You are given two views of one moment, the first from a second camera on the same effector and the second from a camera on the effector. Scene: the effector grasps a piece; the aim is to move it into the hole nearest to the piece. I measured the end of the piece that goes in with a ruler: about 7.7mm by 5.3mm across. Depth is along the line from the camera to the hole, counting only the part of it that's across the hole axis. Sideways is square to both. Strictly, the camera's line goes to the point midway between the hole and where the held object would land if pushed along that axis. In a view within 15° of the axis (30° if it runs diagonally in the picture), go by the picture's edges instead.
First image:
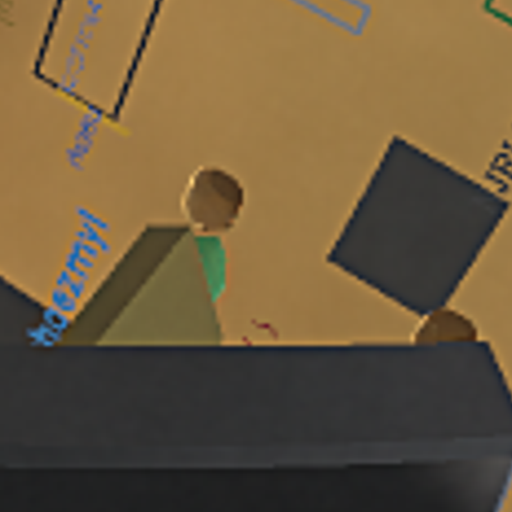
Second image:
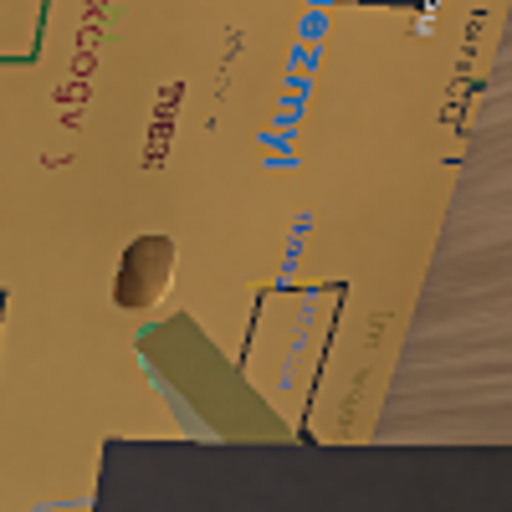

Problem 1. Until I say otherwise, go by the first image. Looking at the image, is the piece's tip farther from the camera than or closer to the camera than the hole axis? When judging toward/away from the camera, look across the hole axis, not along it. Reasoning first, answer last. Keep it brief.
The first image: tip at (214, 250), hole at (212, 200)
The second image: tip at (150, 338), hole at (146, 273)
Let g be the gap along the axis, d the offset away from the first image's camera, and s the offset to the right in the first image
s ≈ 4.1 mm
In the first image it looks 4.0 mm out along the axis: 0.61 g + 0.79 d - 0.02 s = 4.0
In the second image it looks 4.9 mm out along the axis: 0.66 g - 0.34 d - 0.66 s = 4.9
Solving: g = 10.1 mm, d = -2.7 mm
Answer: closer
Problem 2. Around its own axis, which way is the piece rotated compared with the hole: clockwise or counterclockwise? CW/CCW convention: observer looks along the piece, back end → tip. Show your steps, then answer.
Across its tip, its midline runs from (209, 235) to (217, 264)
Matched to the hole, that would run from (219, 238) to (208, 261)
So it's rolled about 37° counterclockwise
Answer: counterclockwise
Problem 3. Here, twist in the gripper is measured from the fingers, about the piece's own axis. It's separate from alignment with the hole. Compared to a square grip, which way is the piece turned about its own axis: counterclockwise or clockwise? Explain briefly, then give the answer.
Across its tip, its midline runs from (209, 235) to (217, 264)
Square in the fingers, that would run from (215, 236) to (212, 263)
So it's rolled about 22° counterclockwise
Answer: counterclockwise
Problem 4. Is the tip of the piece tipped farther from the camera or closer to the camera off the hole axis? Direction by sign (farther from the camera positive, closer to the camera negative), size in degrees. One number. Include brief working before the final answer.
Tip at (214, 250)
10 mm back along its center line: (176, 296)
If it were straight, that would be at (175, 294)
The difference has a component of 0.8 px farther from the camera
At about 6.82 px/mm, that's 0.8 / 6.82 = 0.1 mm
Its back end leans asin(0.1 / 10) = 1° that way, so its tip points closer to the camera
Answer: -1
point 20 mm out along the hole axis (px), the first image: (136, 282)
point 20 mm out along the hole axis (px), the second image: (244, 373)
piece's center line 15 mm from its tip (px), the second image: (224, 420)
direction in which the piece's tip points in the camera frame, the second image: [-0.48, -0.37, 0.80]
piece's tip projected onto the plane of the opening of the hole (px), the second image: (105, 289)
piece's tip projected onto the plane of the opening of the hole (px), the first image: (248, 209)
